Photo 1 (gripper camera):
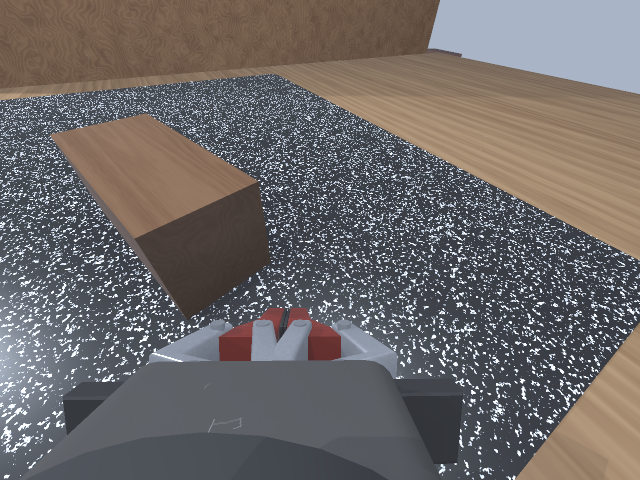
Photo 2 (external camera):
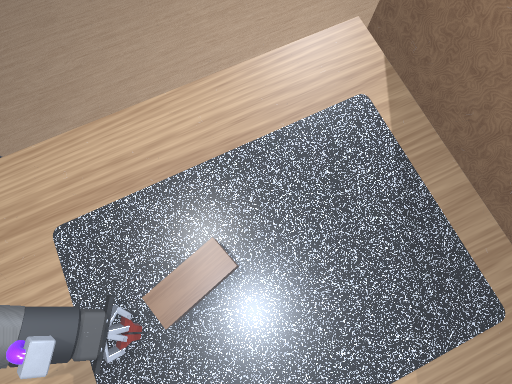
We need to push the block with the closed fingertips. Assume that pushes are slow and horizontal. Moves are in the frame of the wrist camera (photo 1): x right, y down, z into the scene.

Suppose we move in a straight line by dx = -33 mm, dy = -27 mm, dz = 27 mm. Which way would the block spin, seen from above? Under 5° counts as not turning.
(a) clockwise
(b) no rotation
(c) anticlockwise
b
